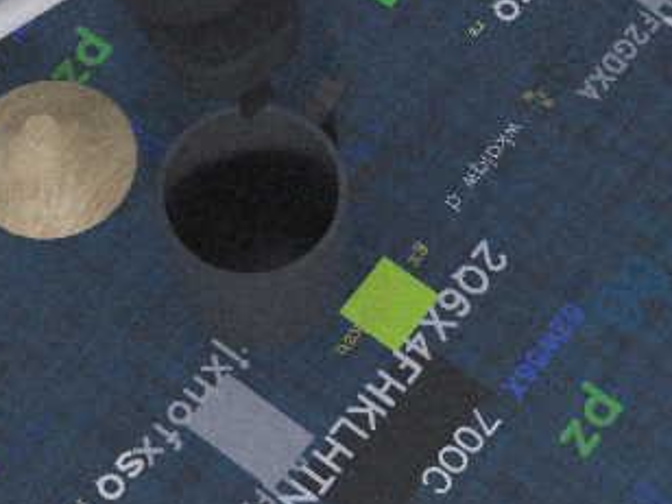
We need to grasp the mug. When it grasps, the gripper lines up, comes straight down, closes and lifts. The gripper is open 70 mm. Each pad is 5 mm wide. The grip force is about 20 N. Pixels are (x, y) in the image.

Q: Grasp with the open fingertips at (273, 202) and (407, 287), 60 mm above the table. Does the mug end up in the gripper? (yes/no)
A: yes
